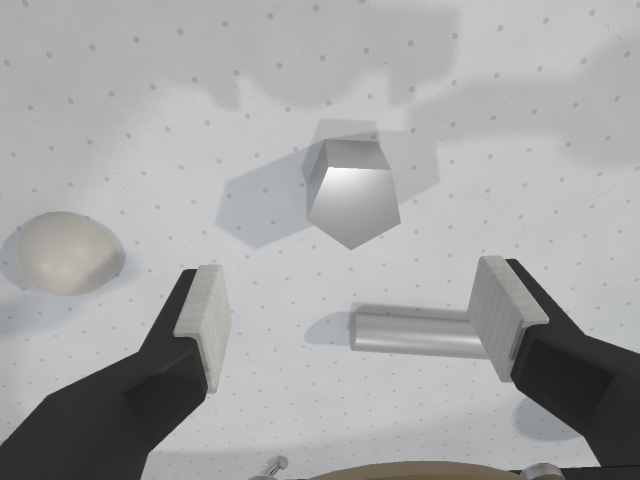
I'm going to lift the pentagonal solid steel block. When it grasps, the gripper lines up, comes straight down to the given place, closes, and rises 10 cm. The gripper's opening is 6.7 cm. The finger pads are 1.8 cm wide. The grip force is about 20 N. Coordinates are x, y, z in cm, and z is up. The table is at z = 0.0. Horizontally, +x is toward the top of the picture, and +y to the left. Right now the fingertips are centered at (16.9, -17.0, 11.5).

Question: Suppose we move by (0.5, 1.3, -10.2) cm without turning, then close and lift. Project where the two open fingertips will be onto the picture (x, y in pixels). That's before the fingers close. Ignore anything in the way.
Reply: (234, 151) and (373, 147)

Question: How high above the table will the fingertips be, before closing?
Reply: 1.3 cm

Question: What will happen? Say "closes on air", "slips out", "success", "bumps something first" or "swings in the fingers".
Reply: bumps something first
